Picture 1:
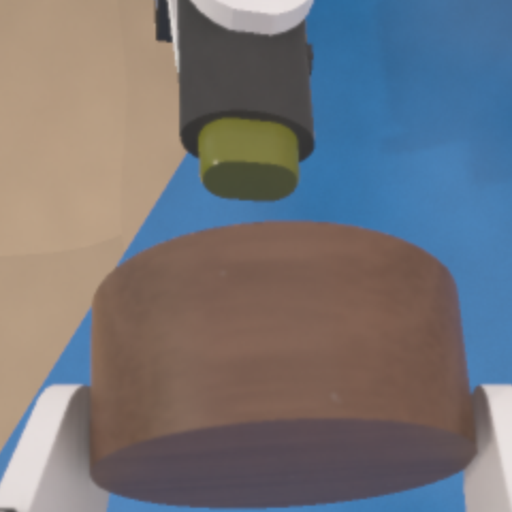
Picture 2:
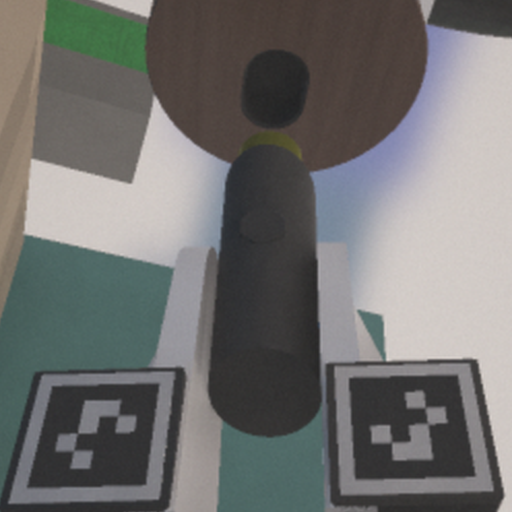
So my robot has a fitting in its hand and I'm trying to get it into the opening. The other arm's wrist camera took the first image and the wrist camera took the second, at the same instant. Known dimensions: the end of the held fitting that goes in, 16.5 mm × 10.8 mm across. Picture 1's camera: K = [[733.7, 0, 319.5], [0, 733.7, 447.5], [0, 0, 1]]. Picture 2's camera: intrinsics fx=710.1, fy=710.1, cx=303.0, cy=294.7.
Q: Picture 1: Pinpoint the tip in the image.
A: (250, 182)
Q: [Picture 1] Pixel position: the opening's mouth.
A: (242, 324)
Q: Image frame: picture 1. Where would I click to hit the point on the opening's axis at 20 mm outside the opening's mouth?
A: (237, 210)
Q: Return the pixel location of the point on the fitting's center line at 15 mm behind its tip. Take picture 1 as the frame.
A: (246, 105)
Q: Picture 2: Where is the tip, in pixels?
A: (271, 167)
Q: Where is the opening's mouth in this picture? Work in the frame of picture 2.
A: (274, 91)
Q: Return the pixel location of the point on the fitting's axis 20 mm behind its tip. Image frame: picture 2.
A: (269, 252)
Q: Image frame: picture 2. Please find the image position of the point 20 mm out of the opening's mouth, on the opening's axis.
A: (274, 157)
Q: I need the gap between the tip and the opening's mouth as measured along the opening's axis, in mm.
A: 25.6
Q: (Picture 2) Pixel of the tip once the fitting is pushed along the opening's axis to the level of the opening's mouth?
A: (271, 80)
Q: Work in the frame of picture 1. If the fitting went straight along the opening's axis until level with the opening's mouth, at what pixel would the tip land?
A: (257, 326)
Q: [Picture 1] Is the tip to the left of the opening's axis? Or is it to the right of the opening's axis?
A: Right
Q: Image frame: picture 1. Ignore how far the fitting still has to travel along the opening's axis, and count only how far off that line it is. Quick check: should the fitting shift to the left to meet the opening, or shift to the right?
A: It should shift to the left.
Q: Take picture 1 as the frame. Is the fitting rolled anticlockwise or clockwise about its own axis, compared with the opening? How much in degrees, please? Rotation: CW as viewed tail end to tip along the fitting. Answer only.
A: 12° anticlockwise
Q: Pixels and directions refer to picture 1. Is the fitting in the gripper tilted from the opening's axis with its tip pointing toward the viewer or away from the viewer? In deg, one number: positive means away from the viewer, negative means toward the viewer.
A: -1
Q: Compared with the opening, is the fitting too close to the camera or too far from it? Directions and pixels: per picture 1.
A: Too far
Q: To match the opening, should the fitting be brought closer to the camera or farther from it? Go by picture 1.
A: Closer
